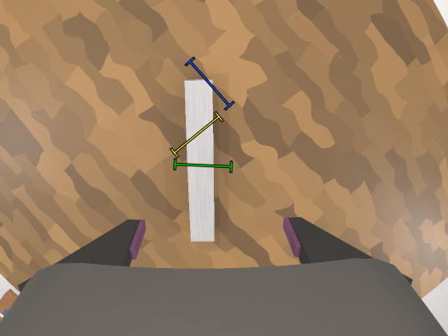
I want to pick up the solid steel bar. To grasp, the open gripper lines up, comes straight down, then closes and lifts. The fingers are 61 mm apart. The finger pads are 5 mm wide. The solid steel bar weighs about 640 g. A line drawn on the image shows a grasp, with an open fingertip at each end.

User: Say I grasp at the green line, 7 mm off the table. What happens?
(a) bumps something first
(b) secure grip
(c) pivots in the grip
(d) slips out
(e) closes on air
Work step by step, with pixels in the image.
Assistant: Open fingertips: [175, 164] and [231, 166]
Way in: clear.
The fingers overlap it by 9 mm from their tips.
Width at the pads: 27 mm
Once gripped, the pads press on it head-on.
Weight: about 640 g
Center of mass: [200, 165], 1 mm horizontally from the middle of where it's gripped
The pads can hold that.
Answer: b
